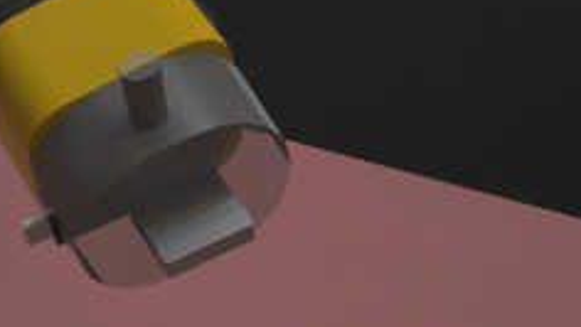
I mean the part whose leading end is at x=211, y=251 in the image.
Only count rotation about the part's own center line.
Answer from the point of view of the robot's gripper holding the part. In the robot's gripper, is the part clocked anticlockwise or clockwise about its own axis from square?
Clockwise
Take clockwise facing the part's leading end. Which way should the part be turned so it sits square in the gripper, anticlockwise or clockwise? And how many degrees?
31° clockwise
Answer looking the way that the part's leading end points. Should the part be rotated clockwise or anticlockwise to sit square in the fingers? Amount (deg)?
31° anticlockwise
